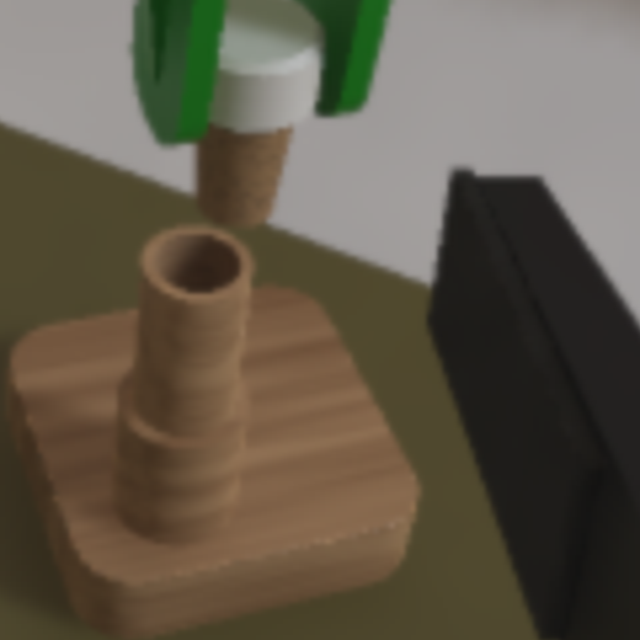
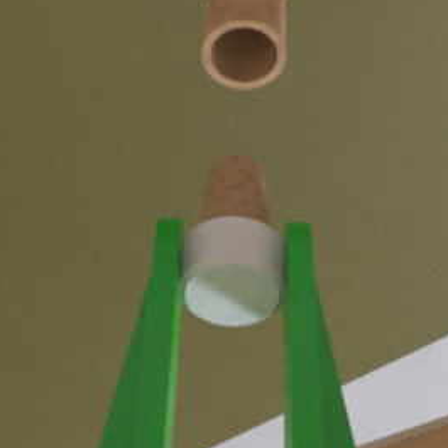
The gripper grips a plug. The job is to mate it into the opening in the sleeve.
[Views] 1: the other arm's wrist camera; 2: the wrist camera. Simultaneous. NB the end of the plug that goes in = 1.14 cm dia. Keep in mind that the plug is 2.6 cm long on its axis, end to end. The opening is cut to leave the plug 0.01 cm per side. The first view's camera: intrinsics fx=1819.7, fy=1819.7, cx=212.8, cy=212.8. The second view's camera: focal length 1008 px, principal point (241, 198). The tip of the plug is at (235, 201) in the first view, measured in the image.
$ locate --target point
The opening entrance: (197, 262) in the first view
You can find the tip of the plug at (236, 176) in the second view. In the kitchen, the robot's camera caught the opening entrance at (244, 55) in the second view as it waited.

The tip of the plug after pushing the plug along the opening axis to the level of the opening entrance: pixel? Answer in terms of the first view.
(221, 317)
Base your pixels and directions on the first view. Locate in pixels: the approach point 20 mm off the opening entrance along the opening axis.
(209, 143)
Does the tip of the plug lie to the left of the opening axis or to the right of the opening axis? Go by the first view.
right
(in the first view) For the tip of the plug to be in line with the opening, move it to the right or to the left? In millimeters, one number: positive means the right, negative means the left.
-4
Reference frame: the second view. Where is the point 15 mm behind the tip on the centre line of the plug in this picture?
(233, 242)
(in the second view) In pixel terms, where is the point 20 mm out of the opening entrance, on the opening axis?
(242, 130)
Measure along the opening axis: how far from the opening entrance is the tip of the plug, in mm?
19 mm
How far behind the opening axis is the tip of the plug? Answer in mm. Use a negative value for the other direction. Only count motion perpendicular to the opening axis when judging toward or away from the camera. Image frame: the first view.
-10
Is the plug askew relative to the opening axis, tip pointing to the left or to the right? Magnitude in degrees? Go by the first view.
0.2° right
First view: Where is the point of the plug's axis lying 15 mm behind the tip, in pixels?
(246, 102)
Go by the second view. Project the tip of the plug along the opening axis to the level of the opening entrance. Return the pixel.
(238, 103)
